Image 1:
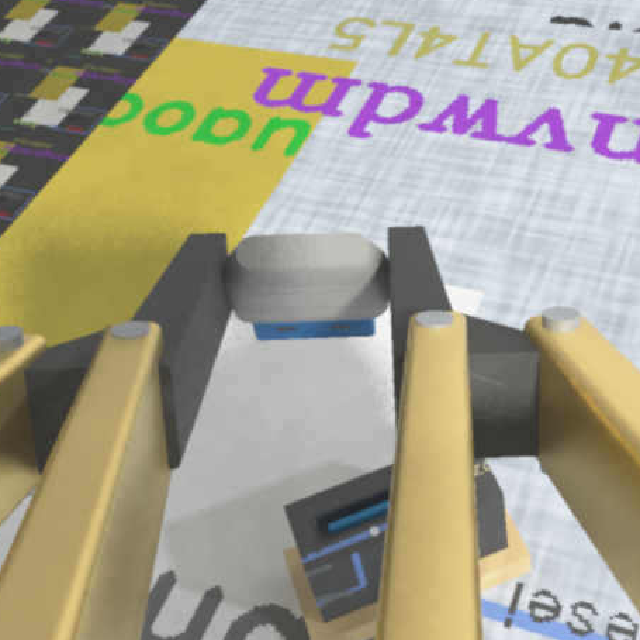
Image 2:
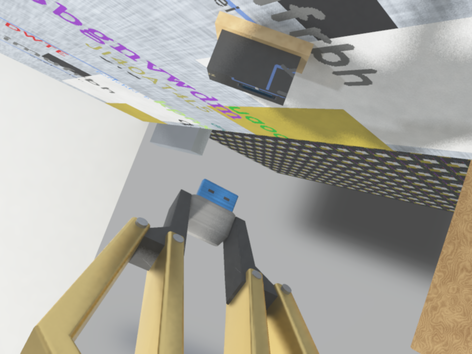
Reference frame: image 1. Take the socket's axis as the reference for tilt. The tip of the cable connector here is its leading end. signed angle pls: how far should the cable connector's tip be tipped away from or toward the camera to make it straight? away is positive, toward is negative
-18°
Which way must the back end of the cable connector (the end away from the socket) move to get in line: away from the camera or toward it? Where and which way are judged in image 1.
Away from the camera
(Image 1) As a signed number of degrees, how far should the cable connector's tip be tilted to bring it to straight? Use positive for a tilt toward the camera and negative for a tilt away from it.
+18°
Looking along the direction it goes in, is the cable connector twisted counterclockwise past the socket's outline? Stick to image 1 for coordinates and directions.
No.
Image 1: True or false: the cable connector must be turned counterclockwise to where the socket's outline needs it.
True
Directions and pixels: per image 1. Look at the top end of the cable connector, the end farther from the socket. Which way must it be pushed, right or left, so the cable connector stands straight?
Left
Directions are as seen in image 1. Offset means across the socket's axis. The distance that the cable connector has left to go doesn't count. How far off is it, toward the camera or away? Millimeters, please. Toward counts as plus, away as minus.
-4.0 mm
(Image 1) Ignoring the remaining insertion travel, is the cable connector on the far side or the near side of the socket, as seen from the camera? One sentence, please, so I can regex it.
It is on the far side.
